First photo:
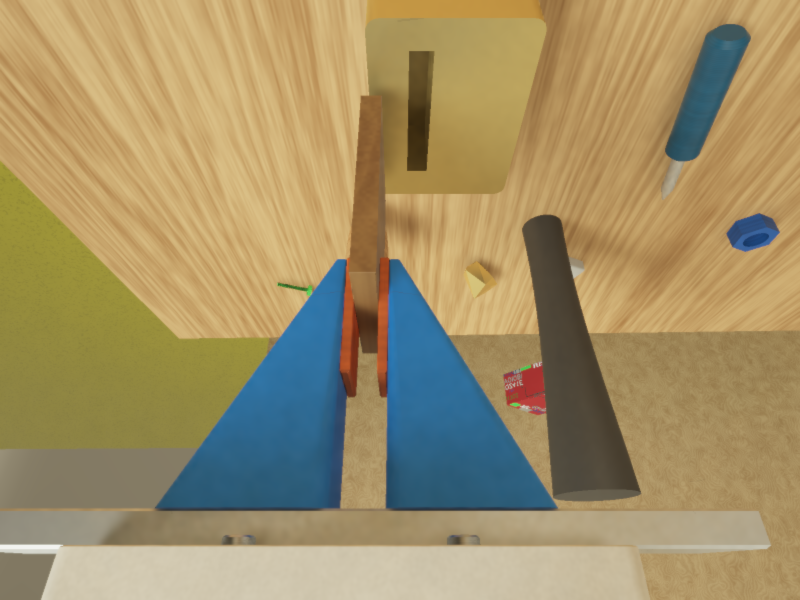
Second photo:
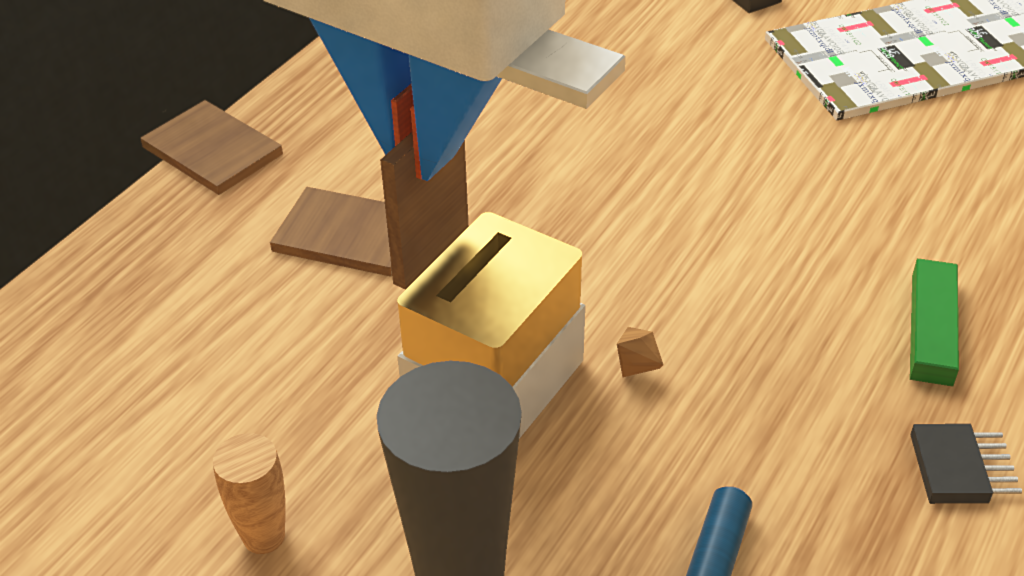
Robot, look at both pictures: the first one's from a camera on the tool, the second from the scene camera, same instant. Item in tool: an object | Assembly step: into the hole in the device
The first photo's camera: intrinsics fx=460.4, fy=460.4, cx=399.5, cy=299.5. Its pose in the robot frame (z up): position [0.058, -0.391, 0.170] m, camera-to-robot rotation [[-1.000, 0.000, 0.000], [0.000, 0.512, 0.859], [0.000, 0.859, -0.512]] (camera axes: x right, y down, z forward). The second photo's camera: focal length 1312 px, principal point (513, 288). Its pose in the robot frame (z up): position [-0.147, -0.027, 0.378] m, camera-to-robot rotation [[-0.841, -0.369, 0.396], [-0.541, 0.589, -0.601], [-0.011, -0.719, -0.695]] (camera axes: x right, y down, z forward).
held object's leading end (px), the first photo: (374, 154)
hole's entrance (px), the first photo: (419, 118)
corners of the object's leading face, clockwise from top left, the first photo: (360, 95), (381, 95), (385, 200), (369, 200)
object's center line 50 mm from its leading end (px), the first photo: (368, 300)
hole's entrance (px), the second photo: (474, 266)
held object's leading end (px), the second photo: (431, 255)
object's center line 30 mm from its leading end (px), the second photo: (426, 189)
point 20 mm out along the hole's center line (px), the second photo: (473, 223)
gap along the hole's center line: 5.3 mm
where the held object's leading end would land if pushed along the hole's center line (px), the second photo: (432, 266)
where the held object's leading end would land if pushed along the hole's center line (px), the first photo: (375, 141)
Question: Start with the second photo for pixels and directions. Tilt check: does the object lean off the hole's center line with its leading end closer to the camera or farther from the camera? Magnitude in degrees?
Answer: 0°
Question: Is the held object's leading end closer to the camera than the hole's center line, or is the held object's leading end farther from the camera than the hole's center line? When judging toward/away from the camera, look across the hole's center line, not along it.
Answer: farther
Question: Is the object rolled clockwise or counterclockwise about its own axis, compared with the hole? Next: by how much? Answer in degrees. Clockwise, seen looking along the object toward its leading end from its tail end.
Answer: 0°
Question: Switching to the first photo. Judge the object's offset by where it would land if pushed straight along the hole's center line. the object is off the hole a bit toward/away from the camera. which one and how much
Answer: away, 8.2 mm
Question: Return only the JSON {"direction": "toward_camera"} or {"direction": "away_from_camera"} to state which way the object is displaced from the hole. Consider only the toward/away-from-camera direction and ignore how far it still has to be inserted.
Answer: {"direction": "away_from_camera"}
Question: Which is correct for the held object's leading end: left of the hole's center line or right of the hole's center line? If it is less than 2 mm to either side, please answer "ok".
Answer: left
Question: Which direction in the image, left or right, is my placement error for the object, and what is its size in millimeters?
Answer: Left, 12.7 mm
